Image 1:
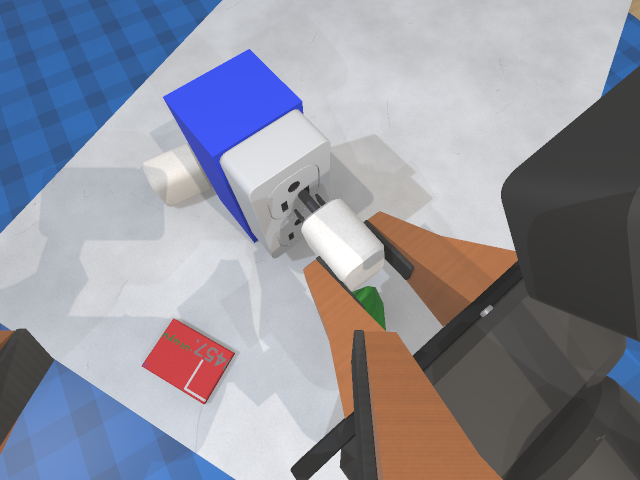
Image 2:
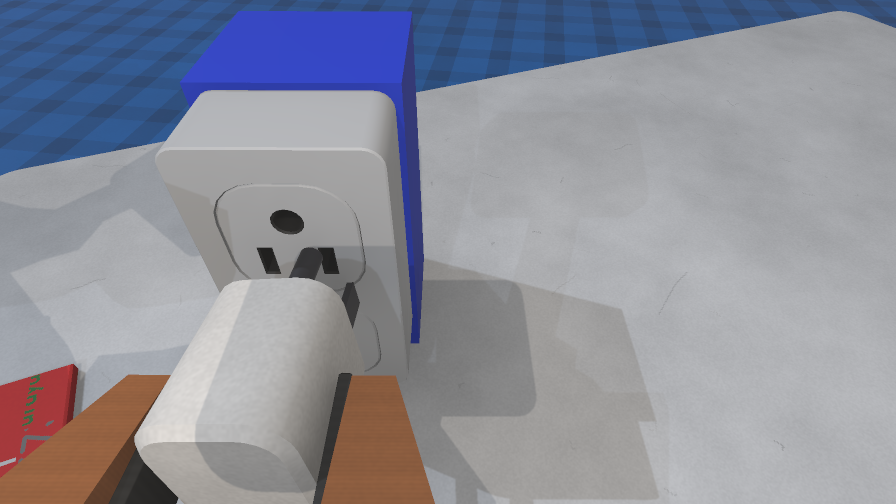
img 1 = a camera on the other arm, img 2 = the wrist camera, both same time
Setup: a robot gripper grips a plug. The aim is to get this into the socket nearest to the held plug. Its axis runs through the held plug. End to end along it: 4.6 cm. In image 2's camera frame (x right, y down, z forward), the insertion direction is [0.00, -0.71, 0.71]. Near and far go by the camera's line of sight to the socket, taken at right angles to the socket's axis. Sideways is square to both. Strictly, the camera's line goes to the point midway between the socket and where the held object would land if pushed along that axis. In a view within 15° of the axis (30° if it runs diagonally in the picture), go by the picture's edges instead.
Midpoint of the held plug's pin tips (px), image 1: [304, 199]
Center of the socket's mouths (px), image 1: [294, 193]
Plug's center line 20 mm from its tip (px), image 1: [329, 228]
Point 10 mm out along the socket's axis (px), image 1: [308, 208]
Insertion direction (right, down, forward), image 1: [-0.63, -0.72, 0.29]
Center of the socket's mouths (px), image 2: [293, 243]
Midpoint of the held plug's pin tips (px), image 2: [319, 275]
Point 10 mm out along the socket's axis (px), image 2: [282, 280]
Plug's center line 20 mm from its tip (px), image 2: [291, 347]
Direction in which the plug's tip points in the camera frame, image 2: [0.06, -0.63, 0.77]
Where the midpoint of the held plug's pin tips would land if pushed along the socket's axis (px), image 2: [320, 272]
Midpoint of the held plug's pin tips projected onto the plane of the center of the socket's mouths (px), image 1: [303, 197]
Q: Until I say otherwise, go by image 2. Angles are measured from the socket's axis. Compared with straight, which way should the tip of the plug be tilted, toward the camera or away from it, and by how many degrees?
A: Toward the camera, 4.3°
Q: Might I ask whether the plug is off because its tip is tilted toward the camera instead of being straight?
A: No
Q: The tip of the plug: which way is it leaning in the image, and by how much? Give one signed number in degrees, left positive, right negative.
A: -5.2°
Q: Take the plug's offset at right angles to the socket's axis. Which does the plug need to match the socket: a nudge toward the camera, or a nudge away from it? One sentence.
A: It needs a nudge toward the camera.
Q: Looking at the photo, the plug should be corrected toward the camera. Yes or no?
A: Yes
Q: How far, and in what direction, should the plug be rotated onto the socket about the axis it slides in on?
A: 6.7 degrees clockwise
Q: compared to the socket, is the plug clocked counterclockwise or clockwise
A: counterclockwise
